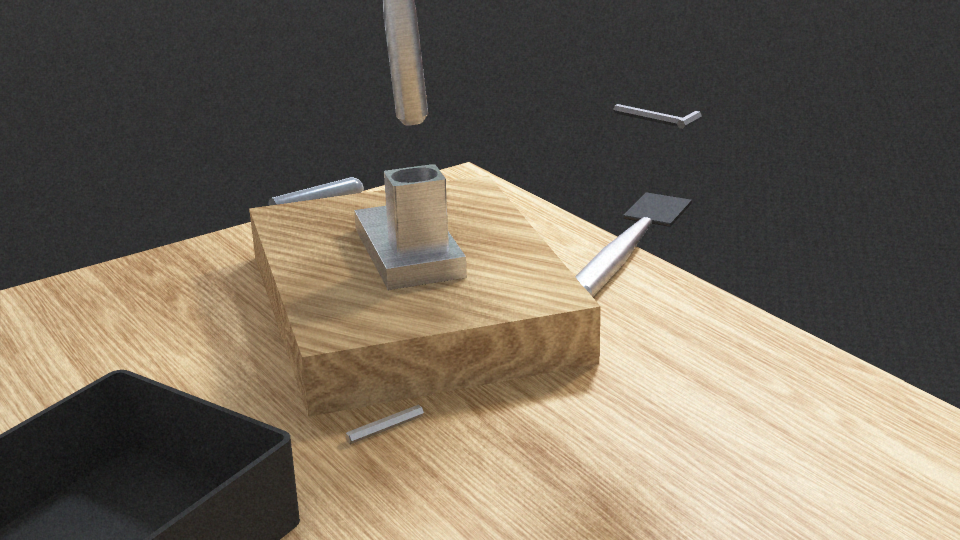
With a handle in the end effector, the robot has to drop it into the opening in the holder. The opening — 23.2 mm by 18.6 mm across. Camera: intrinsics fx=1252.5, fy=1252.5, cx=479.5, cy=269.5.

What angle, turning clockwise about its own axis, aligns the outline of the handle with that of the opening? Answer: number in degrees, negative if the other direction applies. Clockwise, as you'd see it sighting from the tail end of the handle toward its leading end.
-7
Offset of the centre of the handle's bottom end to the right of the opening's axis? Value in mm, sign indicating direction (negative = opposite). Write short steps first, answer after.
Leading end at (413, 122), opening at (414, 175)
Gap along the axis ≈ 28.0 mm
Pushed straight in, it lands at (416, 176)
Its miss has a component of 1.5 px to the right
Scale that way ≈ 2.03 px/mm
Offset = 1.5 / 2.03 = 0.7 mm
Final answer: +0.7
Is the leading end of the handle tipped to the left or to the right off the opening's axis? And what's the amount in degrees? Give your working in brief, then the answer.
Leading end at (413, 122)
50 mm back along its center line: (400, 20)
If it were straight, that would be at (407, 20)
The difference has a component of 6.9 px to the left
At about 2.15 px/mm, that's 6.9 / 2.15 = 3.2 mm
Its tail end leans asin(3.2 / 50) = 4° that way, so its leading end points to the right
Final answer: right, 4°
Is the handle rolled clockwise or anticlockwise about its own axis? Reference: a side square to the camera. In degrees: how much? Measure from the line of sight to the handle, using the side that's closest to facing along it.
anticlockwise, 5°
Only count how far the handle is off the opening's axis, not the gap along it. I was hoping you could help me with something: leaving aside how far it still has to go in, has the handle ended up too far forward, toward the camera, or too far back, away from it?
forward
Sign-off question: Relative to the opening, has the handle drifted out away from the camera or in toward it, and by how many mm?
In toward the camera, 2.4 mm
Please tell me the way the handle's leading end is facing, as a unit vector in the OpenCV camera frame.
[0.09, 0.90, 0.42]
